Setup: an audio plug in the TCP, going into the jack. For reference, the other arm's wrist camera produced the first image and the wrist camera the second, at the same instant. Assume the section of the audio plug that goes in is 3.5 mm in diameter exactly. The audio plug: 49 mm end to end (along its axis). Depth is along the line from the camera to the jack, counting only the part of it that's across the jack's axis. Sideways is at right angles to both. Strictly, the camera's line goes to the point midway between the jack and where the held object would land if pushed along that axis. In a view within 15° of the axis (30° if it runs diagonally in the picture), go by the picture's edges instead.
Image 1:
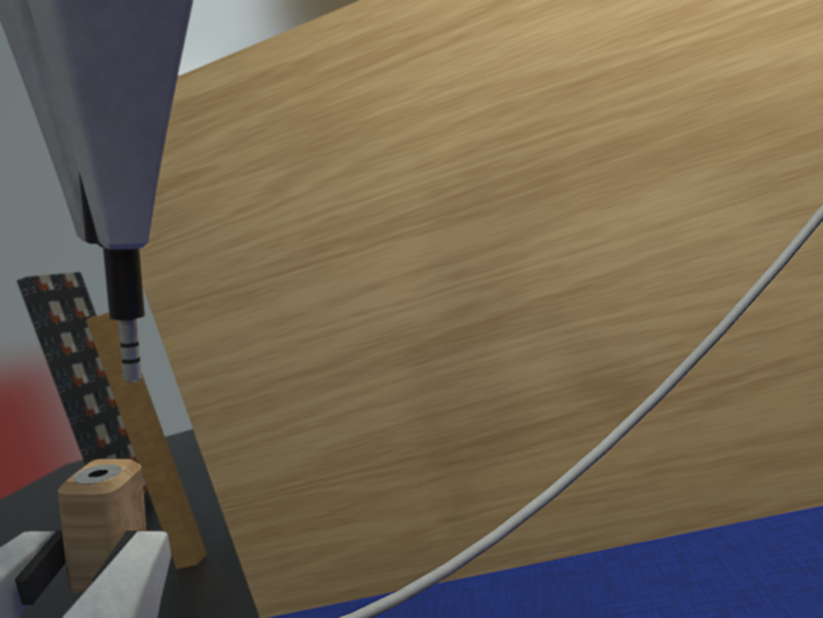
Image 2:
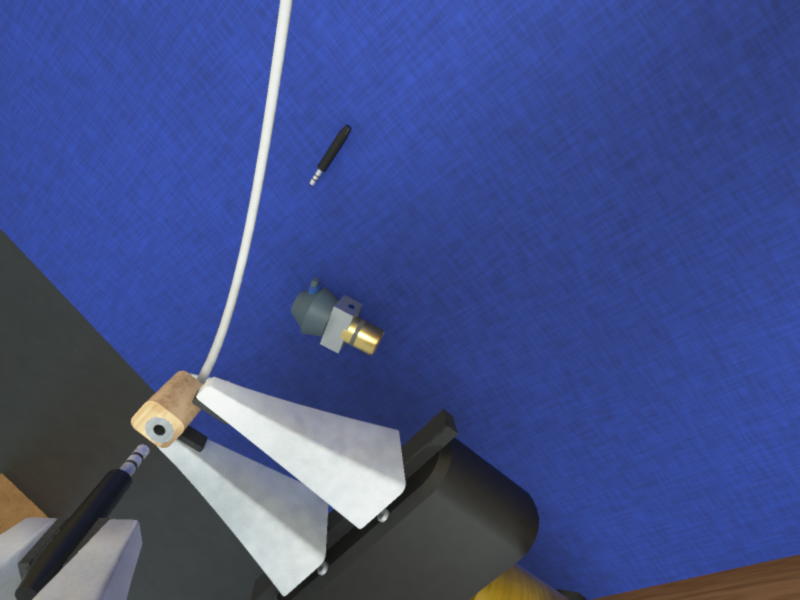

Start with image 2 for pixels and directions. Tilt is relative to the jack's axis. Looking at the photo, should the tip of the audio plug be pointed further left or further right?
It should be pointed further right.
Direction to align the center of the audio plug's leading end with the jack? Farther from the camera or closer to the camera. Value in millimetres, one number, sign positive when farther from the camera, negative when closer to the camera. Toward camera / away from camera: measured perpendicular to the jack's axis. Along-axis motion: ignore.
9
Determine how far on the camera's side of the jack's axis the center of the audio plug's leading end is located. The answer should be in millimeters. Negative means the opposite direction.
9
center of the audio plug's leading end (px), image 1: (133, 380)
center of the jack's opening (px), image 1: (98, 473)
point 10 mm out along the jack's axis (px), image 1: (94, 430)
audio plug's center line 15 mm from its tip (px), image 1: (127, 312)
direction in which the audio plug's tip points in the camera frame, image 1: [-0.01, 0.98, 0.20]
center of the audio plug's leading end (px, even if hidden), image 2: (144, 448)
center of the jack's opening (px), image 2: (159, 430)
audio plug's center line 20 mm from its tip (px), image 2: (106, 495)
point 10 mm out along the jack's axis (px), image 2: (144, 447)
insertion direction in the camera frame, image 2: [0.04, -0.29, 0.96]
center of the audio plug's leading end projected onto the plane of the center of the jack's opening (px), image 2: (177, 411)
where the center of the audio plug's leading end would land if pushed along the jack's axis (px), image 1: (140, 474)
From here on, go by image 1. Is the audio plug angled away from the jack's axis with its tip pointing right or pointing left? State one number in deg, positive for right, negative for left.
0
